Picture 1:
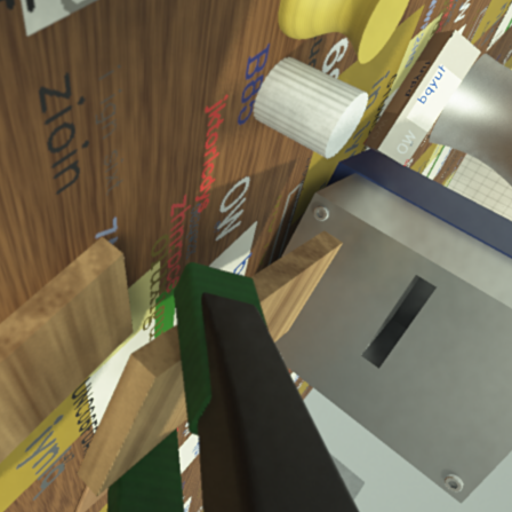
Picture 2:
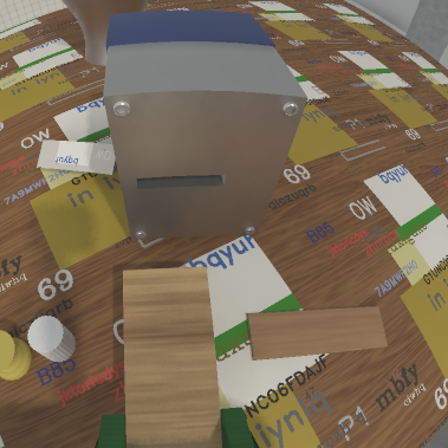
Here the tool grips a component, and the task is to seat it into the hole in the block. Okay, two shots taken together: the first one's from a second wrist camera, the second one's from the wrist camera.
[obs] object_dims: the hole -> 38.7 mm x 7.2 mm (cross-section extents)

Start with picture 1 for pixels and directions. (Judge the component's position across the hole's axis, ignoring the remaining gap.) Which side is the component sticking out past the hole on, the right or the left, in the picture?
left
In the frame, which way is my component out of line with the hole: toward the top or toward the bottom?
top
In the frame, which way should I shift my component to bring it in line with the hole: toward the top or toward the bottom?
bottom
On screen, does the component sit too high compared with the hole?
Yes
